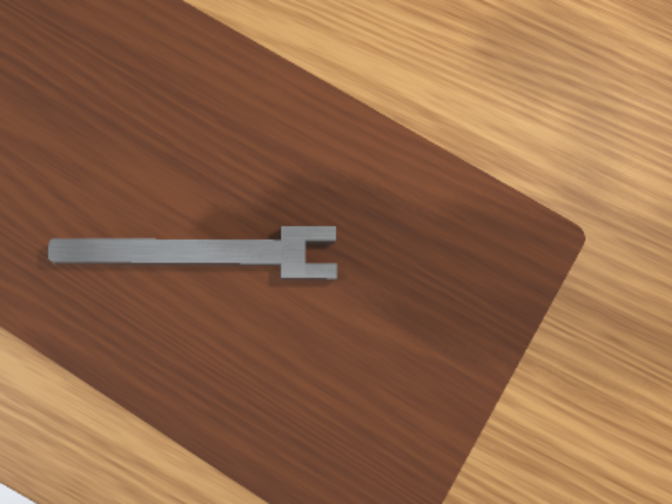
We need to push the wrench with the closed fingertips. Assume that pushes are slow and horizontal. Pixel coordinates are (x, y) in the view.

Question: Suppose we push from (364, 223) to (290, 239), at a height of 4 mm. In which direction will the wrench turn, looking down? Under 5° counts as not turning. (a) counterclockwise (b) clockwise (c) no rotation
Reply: c
